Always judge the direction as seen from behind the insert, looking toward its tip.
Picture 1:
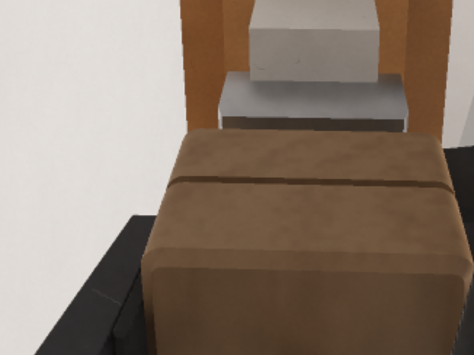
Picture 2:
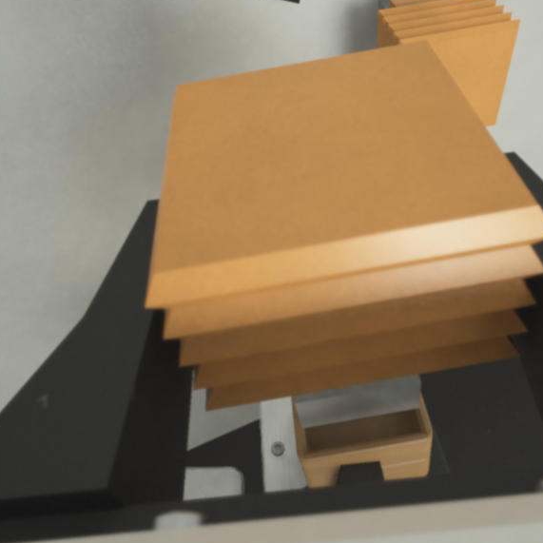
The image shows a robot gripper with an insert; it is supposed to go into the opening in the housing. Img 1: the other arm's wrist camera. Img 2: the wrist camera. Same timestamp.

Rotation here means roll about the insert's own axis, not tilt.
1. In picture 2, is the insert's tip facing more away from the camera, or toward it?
away
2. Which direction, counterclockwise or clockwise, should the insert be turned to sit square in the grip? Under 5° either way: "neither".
neither
